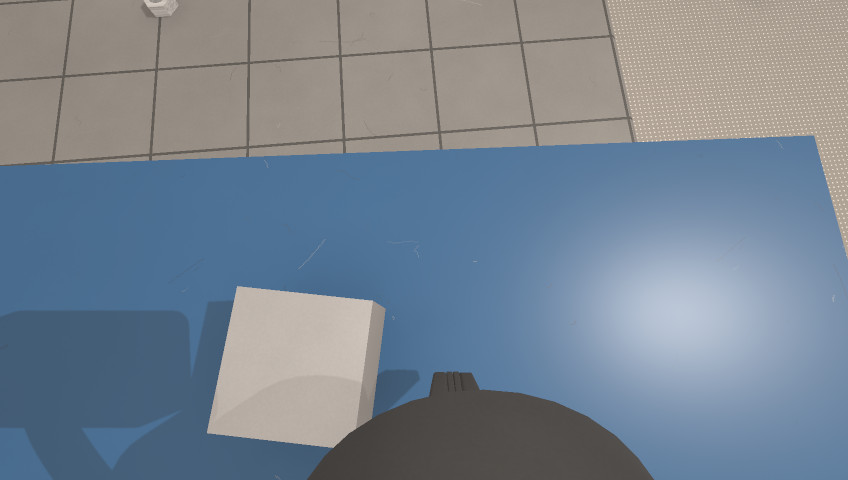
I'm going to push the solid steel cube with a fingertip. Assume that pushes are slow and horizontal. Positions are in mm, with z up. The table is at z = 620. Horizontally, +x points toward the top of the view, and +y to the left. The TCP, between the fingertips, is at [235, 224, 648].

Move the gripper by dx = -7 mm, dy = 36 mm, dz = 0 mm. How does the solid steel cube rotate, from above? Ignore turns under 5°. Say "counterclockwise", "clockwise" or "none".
clockwise

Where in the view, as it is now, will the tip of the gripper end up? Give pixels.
[350, 398]

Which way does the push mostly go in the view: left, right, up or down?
left

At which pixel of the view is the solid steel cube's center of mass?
[311, 360]

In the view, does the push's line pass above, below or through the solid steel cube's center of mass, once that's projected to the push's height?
Below it

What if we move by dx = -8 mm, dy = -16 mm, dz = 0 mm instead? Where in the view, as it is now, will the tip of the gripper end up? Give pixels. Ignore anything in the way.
[500, 401]
